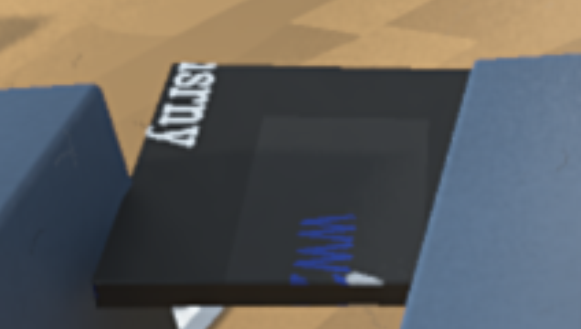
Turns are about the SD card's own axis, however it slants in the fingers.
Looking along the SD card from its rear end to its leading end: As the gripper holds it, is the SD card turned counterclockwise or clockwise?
Clockwise

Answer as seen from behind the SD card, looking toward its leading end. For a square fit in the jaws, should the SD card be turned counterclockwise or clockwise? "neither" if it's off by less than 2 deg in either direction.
Counterclockwise
